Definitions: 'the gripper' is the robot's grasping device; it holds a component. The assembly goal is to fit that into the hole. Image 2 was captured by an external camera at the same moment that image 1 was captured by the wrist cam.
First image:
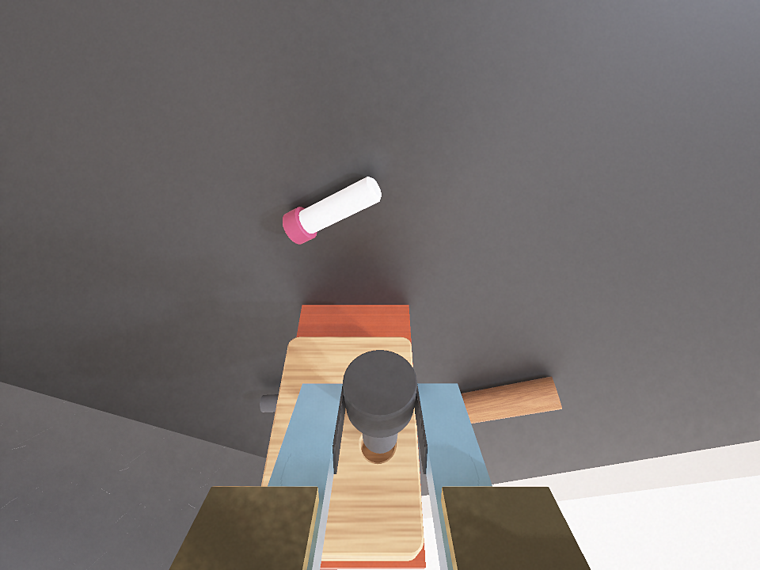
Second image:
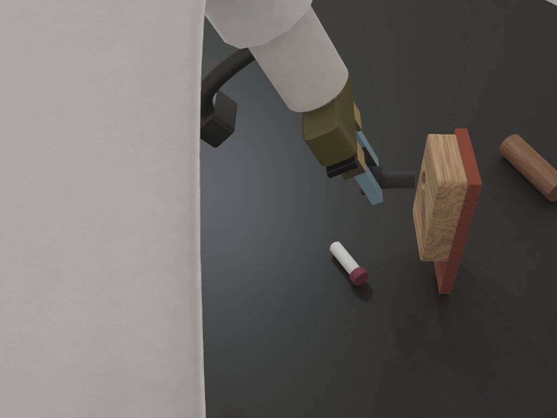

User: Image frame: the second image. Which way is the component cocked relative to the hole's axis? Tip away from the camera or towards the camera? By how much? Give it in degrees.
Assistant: towards, 2.0°
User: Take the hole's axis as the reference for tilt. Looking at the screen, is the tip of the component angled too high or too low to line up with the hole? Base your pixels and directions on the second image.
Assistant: Too high
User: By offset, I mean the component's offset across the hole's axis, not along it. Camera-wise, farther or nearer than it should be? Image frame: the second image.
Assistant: Farther
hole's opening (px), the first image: (377, 443)
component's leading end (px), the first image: (379, 435)
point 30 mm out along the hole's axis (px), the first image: (377, 416)
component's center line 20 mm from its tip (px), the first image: (379, 413)
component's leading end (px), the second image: (413, 179)
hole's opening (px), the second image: (423, 180)
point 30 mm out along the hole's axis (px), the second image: (388, 179)
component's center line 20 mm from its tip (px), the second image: (390, 180)
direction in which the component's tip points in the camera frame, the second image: [1.00, -0.02, -0.05]
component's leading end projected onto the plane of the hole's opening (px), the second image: (423, 179)
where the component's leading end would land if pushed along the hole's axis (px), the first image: (380, 441)
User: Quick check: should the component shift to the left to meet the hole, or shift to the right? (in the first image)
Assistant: It should shift to the left.
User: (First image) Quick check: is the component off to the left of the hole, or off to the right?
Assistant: It's off to the right.
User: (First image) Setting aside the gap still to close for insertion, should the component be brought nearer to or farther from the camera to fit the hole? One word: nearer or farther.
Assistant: nearer
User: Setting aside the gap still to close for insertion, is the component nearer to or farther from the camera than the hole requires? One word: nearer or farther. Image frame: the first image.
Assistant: farther
